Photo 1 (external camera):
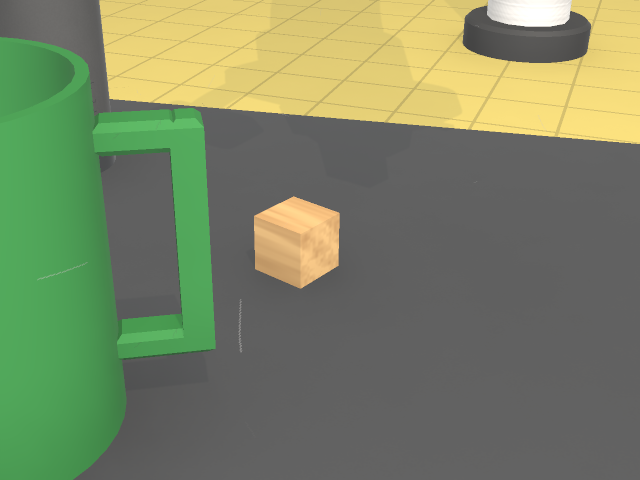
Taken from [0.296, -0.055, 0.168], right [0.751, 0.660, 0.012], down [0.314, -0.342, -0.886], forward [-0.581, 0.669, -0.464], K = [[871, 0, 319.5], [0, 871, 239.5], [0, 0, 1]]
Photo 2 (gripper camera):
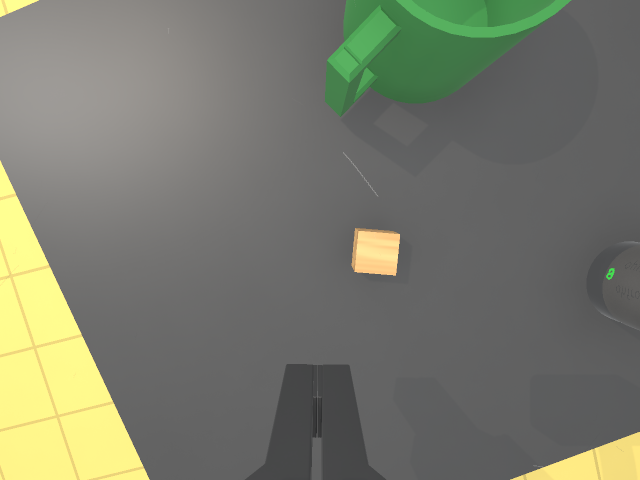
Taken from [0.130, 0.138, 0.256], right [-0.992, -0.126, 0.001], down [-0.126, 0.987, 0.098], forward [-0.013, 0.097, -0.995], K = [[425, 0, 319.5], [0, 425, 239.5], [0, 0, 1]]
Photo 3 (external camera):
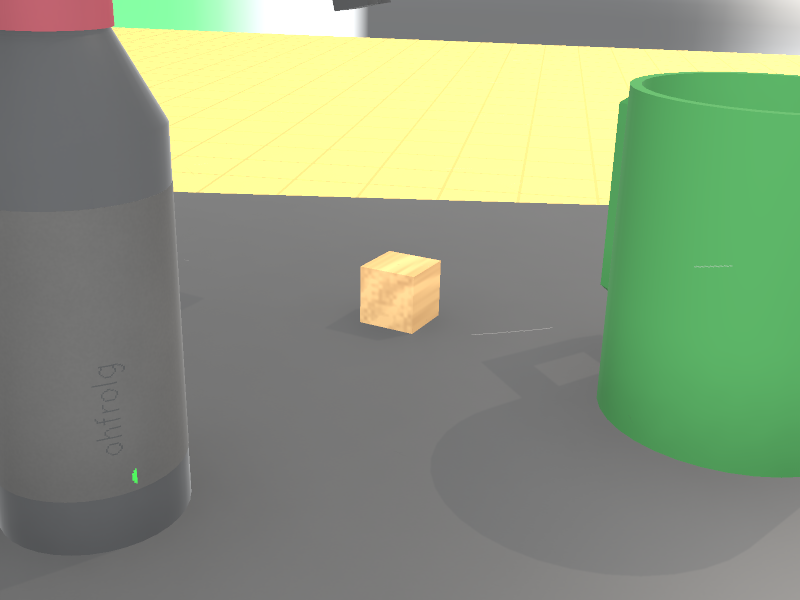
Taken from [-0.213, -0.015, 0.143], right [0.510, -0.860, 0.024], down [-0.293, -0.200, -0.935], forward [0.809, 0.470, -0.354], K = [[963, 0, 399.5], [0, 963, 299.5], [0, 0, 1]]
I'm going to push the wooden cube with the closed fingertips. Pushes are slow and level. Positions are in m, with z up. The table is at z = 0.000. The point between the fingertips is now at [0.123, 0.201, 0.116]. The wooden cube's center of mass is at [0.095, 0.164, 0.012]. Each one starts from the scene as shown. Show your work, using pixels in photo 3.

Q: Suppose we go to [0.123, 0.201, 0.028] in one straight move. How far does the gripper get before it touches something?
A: Path of the gripper's tip: [363, 6] to [360, 220]
Height above the table: 0.116 m to 0.028 m
Nothing is in the way.
Answer: All the way

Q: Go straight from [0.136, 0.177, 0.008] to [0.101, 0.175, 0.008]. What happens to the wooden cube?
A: Center of mass: [400, 291]
Path: [423, 265] to [384, 289]
Looking along the push, its line passes 0.011 m right of the center of mass.
Pushing on the right turns it counterclockwise.
Answer: It slides, and turns counterclockwise by about 35° (seen from above).
